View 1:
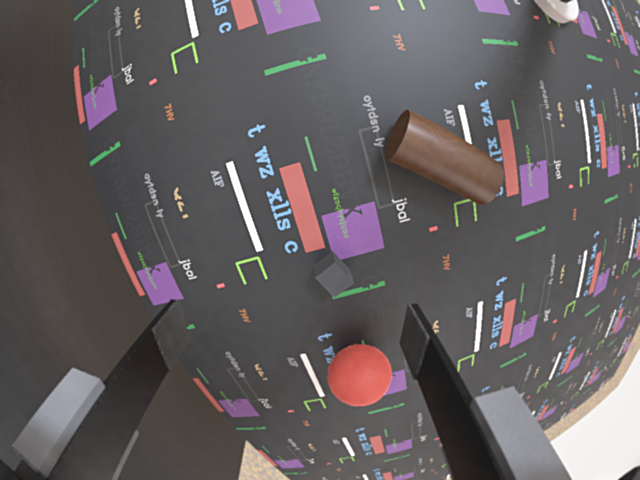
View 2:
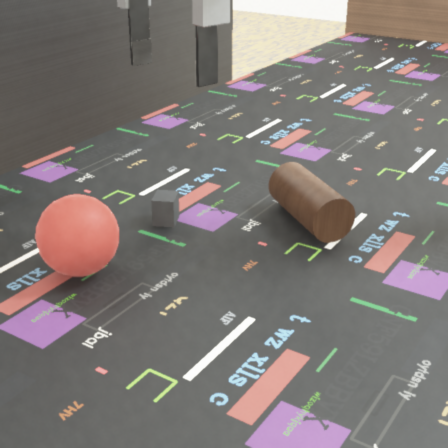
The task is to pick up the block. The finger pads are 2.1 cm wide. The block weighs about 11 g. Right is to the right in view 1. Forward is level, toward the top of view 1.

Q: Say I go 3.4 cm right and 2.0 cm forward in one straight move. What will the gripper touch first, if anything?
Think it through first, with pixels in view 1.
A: Path of the gripper's tip: (290, 326) to (380, 281)
Height above the table: 12.5 cm to 12.5 cm
Nothing is in the way.
Answer: Nothing
